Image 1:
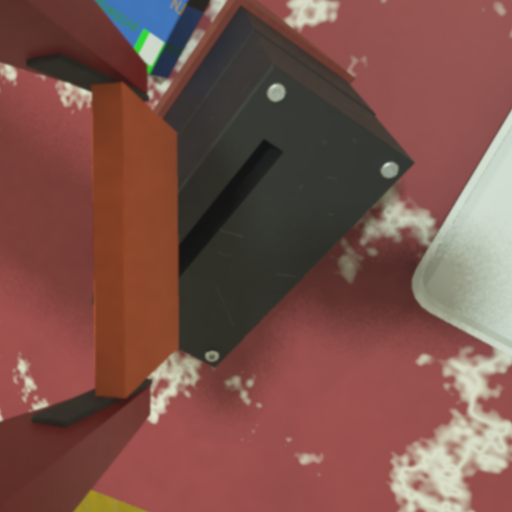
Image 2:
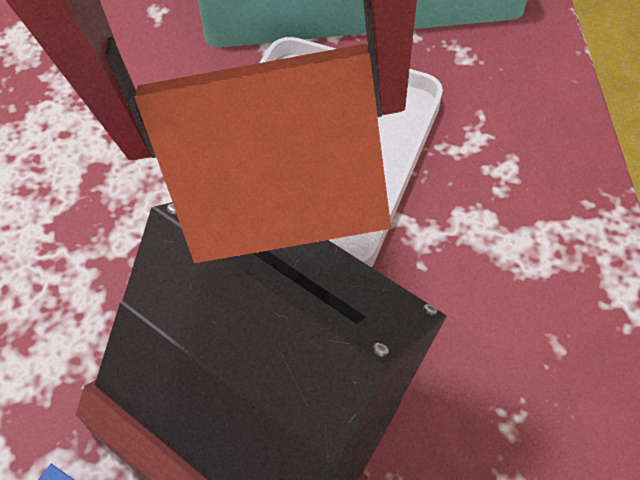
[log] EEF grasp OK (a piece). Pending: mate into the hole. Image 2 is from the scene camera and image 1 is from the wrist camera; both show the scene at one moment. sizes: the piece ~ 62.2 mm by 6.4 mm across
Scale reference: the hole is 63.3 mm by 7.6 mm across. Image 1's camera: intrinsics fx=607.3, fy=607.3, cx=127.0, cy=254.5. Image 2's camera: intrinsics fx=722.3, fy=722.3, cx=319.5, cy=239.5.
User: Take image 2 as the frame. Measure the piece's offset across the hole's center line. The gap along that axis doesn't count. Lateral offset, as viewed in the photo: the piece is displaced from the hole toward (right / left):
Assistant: Left
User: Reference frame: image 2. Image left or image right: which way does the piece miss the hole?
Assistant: Image left
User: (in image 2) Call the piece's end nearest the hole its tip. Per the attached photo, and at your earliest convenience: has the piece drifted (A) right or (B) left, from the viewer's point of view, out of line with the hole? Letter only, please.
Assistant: B
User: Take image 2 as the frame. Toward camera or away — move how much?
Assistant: 14.3 mm away from the camera.
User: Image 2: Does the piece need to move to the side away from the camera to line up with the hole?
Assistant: Yes
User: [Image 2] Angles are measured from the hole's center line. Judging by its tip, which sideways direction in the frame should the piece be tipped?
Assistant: Left
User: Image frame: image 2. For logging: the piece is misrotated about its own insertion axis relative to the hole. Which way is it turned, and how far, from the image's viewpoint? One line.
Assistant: counterclockwise 37.6 degrees
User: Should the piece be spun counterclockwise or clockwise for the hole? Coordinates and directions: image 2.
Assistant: Clockwise
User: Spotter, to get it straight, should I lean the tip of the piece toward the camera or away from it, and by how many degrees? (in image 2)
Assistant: Toward the camera, 19.0°
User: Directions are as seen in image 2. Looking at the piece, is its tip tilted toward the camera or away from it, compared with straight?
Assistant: away
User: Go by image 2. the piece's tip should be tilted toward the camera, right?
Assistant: yes
